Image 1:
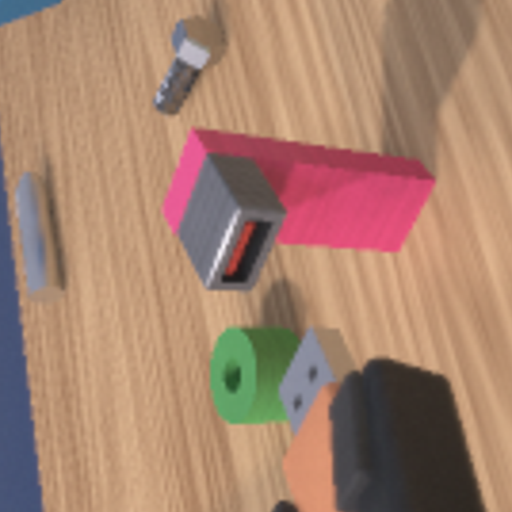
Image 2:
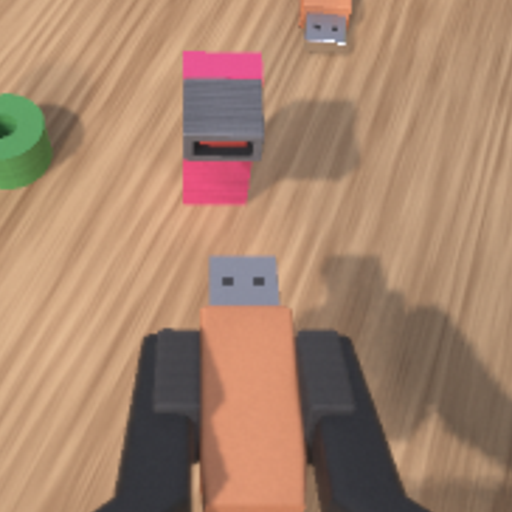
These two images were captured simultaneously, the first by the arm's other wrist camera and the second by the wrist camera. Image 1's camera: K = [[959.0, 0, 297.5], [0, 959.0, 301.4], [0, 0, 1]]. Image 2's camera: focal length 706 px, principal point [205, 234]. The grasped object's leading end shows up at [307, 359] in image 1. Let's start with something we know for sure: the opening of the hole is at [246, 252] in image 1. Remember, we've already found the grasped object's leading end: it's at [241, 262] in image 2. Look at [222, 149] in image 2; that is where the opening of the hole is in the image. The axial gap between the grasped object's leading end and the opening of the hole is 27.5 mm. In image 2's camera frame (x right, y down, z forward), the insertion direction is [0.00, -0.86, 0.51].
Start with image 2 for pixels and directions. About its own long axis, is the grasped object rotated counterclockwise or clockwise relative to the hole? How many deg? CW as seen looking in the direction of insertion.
0 degrees

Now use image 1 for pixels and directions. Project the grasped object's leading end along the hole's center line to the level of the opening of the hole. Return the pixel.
[236, 235]

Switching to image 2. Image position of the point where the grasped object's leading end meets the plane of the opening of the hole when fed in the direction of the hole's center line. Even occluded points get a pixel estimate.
[238, 140]

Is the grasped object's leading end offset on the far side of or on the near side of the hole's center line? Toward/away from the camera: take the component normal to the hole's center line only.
Near side

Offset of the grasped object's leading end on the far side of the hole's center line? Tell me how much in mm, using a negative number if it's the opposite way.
-3

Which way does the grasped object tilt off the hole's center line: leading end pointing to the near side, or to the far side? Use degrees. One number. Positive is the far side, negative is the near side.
7

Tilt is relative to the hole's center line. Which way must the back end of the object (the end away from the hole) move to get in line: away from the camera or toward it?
Away from the camera

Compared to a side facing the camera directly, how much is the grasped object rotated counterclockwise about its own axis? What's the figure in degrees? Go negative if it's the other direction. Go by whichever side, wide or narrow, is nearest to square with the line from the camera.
-5

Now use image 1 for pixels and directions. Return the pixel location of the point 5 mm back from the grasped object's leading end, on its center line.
[318, 385]

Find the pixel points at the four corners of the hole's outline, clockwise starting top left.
[246, 219], [273, 221], [246, 283], [220, 282]

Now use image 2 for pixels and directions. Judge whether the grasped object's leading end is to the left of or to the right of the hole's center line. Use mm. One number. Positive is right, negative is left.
3

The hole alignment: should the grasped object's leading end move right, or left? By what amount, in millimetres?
3 mm left

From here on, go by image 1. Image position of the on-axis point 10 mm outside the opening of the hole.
[270, 293]

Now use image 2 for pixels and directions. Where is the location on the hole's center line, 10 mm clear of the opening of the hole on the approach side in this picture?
[223, 190]

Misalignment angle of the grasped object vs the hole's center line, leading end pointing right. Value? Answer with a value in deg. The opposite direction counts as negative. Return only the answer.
-1

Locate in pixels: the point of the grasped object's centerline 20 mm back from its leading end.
[246, 363]

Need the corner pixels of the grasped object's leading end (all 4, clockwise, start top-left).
[208, 254], [276, 255], [273, 269], [207, 269]

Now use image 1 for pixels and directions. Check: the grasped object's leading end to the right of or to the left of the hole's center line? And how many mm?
0 mm

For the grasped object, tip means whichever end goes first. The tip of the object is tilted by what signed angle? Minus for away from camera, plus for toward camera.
-5°

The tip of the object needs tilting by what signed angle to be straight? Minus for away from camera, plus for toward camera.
+5°
